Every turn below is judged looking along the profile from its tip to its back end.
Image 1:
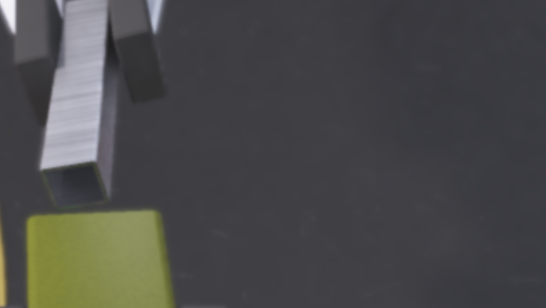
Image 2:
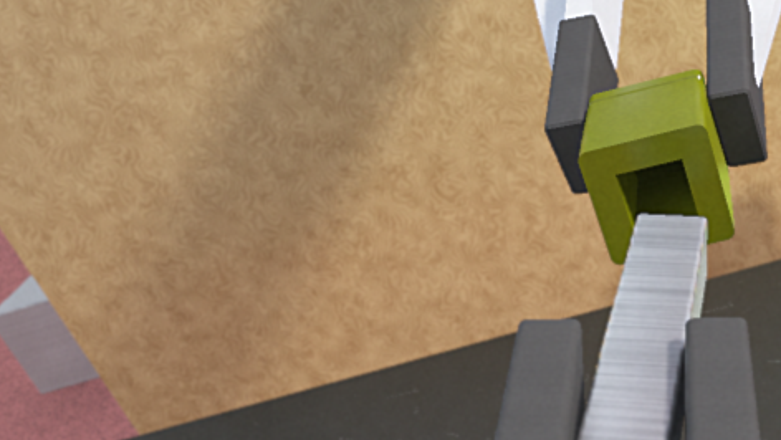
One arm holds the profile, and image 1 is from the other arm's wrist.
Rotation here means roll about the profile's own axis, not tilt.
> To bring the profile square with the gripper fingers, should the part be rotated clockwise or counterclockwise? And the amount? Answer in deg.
0.2 degrees counterclockwise
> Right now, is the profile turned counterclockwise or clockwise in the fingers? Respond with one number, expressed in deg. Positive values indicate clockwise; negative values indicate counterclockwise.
0.2
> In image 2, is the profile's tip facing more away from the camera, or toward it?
Away
